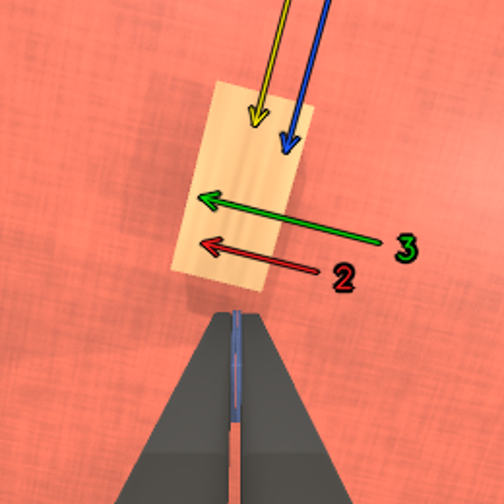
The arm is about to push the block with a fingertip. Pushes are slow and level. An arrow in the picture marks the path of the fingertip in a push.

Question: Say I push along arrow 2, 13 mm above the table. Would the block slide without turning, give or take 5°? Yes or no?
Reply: No
